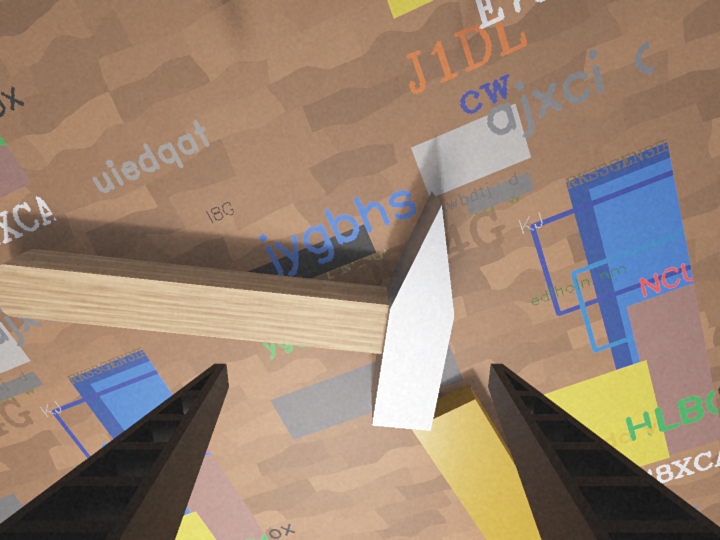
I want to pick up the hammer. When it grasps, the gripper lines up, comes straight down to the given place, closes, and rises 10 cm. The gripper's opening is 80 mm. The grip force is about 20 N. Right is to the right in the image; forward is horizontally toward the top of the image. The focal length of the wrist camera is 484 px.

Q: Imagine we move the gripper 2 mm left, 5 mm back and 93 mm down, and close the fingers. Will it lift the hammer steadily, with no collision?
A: No

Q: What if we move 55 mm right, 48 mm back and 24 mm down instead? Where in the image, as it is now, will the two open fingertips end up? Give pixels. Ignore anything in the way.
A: [397, 445] and [603, 445]

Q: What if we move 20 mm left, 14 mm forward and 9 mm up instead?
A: [142, 348] and [429, 348]

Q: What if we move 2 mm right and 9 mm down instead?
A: [242, 359] and [489, 360]

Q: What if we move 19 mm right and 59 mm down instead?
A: [308, 296] and [499, 296]

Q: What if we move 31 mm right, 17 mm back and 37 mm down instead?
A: [335, 359] and [539, 359]

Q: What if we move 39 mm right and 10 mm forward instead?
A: [353, 347] and [621, 347]

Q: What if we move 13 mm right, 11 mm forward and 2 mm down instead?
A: [268, 338] and [533, 338]

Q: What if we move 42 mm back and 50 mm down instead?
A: [266, 394] and [451, 394]
